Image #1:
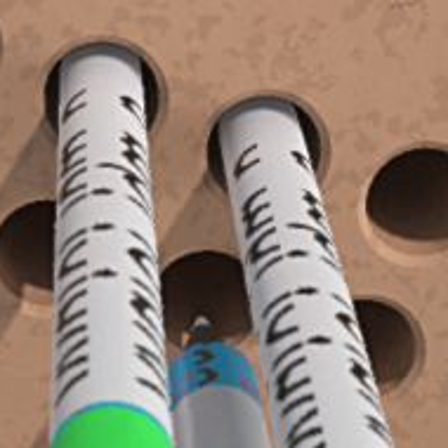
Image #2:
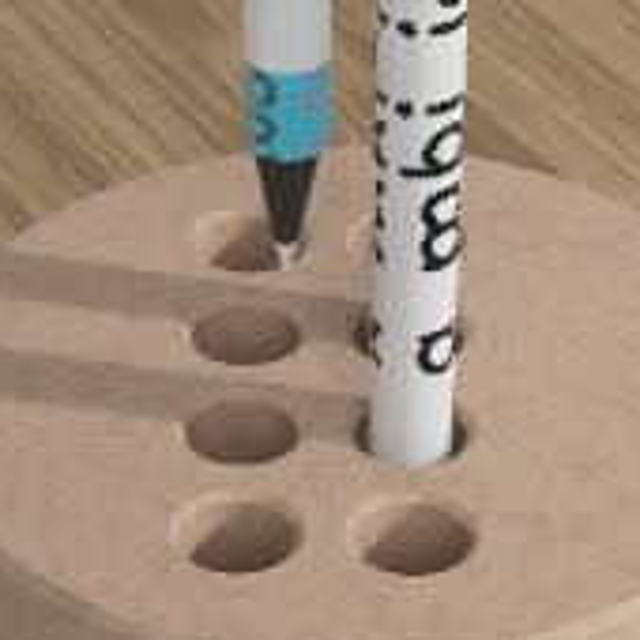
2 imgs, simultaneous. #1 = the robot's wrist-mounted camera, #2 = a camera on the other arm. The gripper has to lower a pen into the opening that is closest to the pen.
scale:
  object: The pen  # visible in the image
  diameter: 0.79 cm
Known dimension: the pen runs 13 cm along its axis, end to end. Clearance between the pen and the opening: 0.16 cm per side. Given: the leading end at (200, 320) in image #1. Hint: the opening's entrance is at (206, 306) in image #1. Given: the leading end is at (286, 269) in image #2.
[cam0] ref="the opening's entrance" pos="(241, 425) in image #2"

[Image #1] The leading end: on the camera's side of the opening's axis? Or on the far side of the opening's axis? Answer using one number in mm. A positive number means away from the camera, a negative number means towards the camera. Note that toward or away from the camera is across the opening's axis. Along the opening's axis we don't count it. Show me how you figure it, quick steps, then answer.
Image #1: leading end at (200, 320), opening at (206, 306)
Image #2: leading end at (286, 269), opening at (241, 425)
Let g be the gap along the axis, d the offset away from image #1's camera, and s the offset to the right in image #1
s ≈ -0.7 mm
In image #1 it looks 1.2 mm out along the axis: 0.37 g + 0.93 d = 1.2
In image #2 it looks 14.7 mm out along the axis: 0.8 g - 0.25 d - 0.54 s = 14.7
Solving: g = 16.3 mm, d = -5.2 mm
So: -5.2
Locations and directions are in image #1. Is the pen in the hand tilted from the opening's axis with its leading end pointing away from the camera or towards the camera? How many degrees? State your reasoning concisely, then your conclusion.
If it were straight, the pen would be seen about 22° from end-on
It's seen about 22° from end-on
Its back end leans 22 - 22 = 0°
So: 0 deg
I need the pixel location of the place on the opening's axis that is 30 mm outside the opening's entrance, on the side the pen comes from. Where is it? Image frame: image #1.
(224, 434)
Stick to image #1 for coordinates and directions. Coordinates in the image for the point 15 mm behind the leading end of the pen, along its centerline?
(210, 386)
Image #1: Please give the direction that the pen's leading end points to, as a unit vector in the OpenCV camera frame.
[-0.03, -0.43, 0.90]
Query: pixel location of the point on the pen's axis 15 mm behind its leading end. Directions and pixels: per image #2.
(286, 134)
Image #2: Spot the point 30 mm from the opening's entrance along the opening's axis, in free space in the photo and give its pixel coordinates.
(239, 162)
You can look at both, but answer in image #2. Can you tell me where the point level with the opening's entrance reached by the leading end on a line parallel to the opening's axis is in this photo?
(285, 407)
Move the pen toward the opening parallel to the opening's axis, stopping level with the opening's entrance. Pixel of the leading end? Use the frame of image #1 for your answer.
(192, 258)
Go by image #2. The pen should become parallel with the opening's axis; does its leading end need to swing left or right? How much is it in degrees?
0 deg
